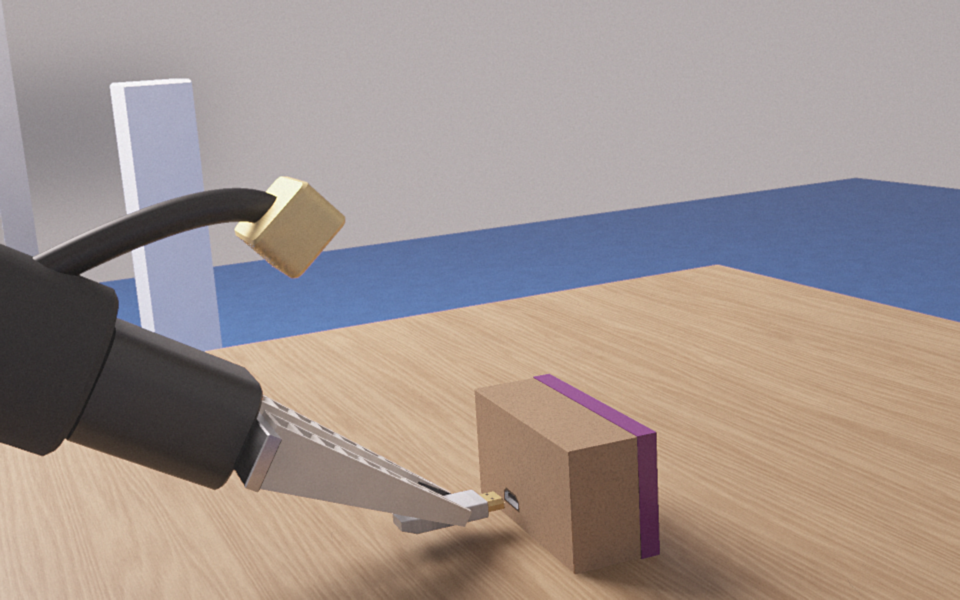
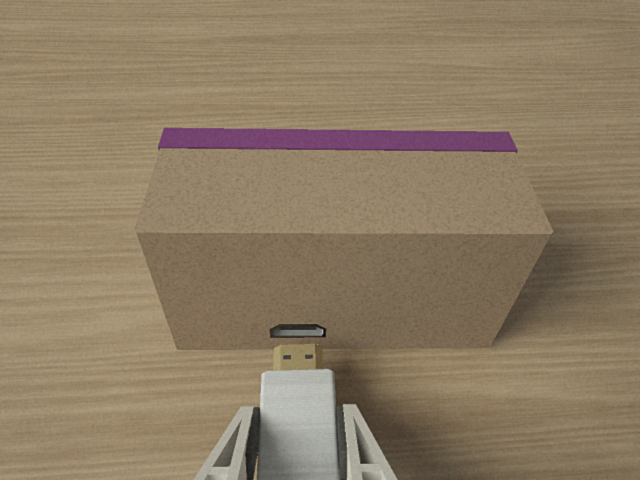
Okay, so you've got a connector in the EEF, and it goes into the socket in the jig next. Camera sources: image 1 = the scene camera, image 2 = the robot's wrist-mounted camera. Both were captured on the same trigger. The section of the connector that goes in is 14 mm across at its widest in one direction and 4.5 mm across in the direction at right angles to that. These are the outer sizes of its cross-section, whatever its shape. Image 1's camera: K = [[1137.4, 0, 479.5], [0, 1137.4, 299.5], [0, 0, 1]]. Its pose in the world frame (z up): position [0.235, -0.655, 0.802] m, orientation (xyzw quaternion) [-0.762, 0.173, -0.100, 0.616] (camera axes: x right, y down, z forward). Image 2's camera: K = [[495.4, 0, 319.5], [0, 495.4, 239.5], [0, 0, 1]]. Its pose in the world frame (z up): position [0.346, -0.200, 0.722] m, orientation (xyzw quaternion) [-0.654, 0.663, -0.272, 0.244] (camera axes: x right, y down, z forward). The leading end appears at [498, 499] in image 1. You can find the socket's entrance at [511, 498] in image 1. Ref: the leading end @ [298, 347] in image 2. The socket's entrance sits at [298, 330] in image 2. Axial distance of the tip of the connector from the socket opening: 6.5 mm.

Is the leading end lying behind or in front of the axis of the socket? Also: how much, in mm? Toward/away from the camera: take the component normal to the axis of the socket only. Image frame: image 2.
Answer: in front, 1 mm
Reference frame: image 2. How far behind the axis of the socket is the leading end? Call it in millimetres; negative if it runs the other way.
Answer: -1
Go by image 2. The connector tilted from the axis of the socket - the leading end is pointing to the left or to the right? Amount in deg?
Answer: 0°
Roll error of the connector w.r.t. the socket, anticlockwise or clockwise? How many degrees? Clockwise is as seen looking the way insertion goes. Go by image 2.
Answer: anticlockwise, 2°
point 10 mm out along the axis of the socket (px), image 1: [491, 503]
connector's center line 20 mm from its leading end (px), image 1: [458, 508]
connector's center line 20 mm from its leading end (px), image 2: [298, 414]
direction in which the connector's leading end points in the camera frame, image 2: [-0.03, -0.74, 0.68]
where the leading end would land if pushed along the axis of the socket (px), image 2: [298, 328]
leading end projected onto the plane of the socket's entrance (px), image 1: [511, 496]
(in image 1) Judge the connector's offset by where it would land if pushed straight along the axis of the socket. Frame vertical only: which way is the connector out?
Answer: Toward the top
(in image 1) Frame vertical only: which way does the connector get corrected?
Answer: Toward the bottom
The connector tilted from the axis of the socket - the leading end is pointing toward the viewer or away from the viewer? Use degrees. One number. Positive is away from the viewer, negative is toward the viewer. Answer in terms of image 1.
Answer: 0
